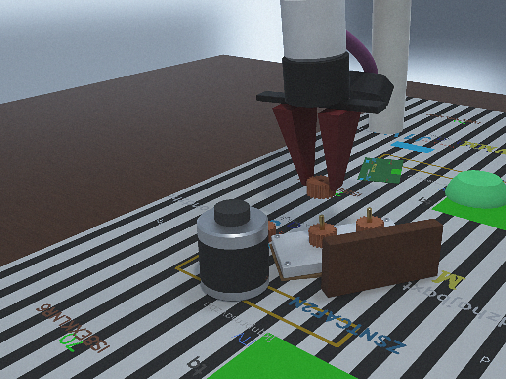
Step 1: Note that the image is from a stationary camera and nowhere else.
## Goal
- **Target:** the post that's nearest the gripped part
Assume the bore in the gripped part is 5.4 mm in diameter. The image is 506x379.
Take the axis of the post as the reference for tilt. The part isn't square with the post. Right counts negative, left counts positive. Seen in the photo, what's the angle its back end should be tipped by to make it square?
4°

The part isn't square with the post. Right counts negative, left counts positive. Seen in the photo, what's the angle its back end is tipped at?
-4°

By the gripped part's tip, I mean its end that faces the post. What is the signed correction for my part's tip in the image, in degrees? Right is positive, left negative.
4°
